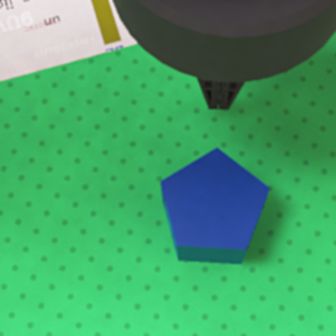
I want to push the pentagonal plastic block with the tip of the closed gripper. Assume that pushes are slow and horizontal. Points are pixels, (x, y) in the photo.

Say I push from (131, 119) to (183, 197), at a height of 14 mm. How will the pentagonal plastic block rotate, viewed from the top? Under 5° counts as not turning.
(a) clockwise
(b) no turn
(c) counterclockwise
c
